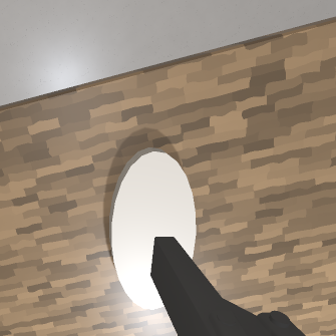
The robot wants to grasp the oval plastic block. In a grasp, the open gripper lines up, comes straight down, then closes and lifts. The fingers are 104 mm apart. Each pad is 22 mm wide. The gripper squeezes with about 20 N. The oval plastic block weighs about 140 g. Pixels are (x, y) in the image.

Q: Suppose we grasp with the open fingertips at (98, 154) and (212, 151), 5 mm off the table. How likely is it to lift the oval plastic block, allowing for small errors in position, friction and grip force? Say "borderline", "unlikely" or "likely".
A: borderline
